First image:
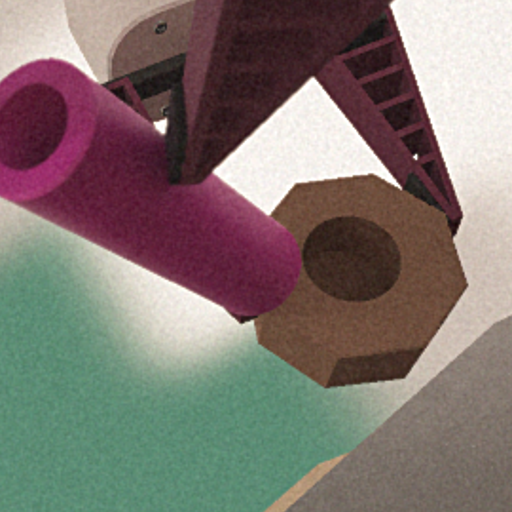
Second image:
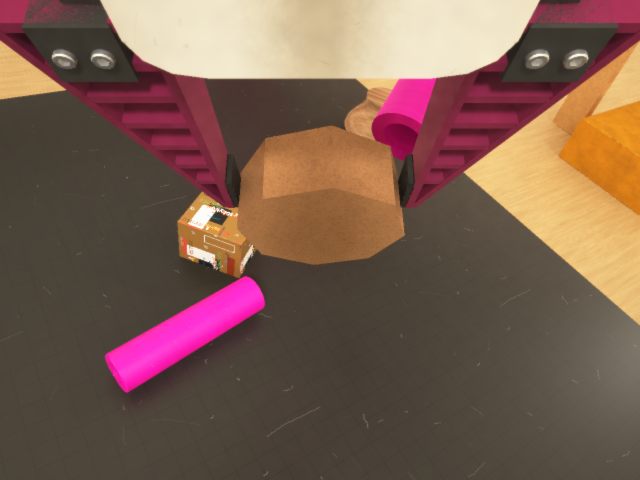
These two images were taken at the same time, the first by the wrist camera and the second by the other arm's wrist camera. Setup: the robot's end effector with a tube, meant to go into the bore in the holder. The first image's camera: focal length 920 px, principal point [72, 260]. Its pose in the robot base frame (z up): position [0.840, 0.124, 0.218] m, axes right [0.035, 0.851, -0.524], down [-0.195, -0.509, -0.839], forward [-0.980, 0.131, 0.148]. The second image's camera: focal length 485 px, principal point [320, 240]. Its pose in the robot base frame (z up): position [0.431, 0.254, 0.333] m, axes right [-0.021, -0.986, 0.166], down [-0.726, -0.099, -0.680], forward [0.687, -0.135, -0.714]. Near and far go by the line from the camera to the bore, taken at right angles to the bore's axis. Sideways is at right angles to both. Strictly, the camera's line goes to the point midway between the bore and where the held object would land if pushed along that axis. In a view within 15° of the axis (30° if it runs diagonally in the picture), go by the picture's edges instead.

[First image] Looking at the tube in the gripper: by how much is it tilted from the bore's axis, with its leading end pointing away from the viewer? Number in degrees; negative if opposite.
+19.5
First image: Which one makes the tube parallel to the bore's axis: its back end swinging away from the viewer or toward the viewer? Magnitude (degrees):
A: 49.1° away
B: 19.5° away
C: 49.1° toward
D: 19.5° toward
B
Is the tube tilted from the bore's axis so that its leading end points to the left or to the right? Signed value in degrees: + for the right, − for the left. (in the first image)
+22.1
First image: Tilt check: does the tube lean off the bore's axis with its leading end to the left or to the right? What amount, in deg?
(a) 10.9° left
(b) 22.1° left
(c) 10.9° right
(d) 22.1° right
d
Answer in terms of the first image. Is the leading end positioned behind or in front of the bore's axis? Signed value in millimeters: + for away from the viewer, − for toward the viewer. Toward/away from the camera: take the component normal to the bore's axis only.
-18.7
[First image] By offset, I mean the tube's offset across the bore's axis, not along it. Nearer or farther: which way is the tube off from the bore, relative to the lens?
Nearer
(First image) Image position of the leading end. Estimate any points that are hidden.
[252, 266]
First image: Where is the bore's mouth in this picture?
[351, 257]
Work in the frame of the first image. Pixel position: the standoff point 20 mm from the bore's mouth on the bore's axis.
[364, 223]
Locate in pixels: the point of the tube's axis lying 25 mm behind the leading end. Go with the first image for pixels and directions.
[215, 243]
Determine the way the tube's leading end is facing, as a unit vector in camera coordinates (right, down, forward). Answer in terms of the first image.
[0.54, 0.24, 0.81]
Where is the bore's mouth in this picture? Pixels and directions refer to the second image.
[324, 173]
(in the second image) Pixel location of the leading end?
[402, 138]
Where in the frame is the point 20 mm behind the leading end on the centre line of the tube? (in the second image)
[422, 103]
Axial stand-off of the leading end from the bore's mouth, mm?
14.0 mm
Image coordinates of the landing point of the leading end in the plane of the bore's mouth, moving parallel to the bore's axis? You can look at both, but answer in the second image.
[405, 168]
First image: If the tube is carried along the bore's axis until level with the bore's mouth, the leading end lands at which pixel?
[248, 288]
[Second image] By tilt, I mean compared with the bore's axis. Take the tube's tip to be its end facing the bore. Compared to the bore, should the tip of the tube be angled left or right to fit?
Right.
